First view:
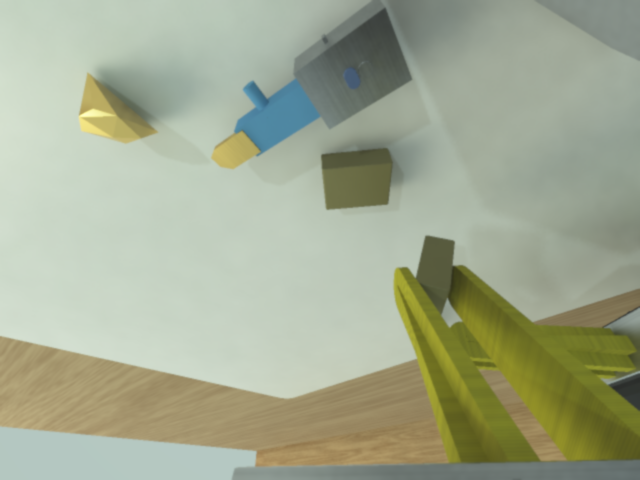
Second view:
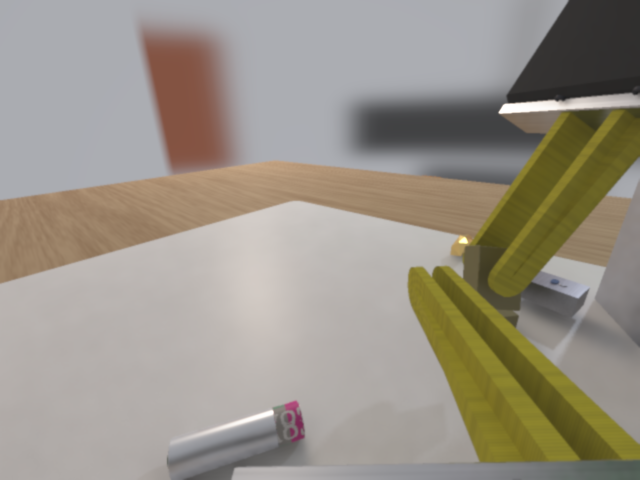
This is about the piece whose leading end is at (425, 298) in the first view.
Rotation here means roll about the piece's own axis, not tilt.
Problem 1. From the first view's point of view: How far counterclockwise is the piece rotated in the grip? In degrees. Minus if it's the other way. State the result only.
-22.8
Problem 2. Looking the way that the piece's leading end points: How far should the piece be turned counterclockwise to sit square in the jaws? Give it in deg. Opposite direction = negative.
22.8
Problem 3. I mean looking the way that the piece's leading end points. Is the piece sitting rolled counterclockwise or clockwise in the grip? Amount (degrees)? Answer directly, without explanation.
Clockwise, 22.8 degrees
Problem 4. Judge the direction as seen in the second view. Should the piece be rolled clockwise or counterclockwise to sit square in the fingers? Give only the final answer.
Clockwise
